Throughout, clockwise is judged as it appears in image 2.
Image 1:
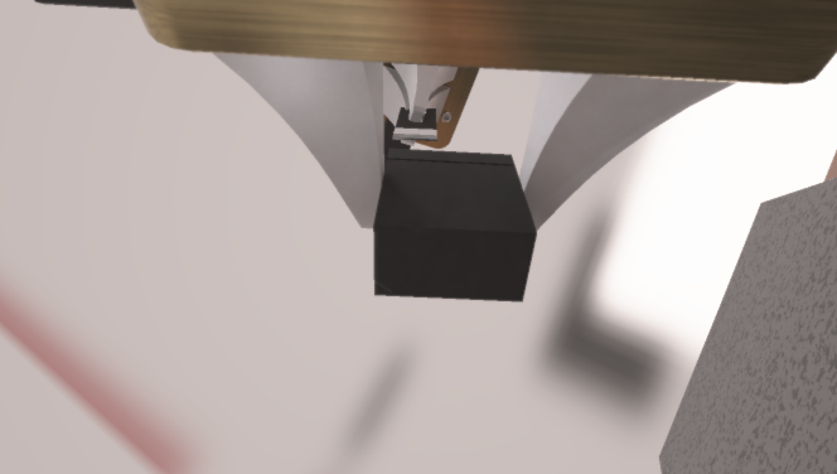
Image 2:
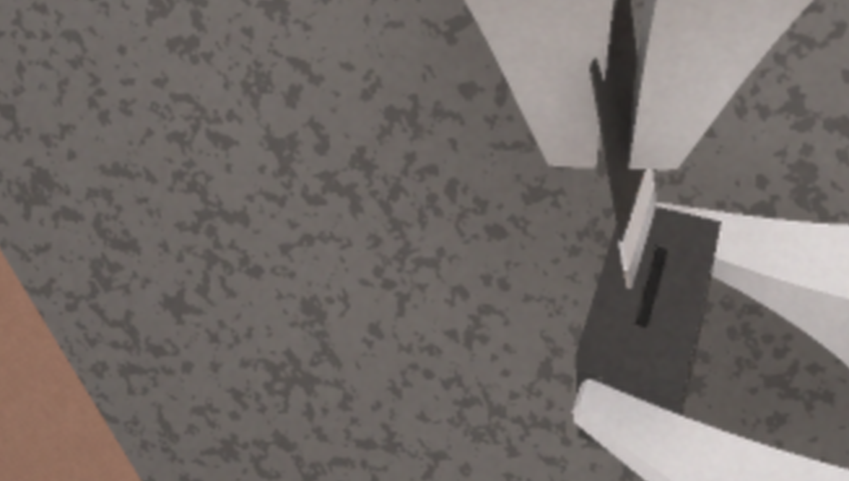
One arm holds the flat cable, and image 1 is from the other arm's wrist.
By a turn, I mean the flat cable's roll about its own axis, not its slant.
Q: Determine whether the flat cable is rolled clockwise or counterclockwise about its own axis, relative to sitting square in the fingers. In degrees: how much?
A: Clockwise, 16 deg
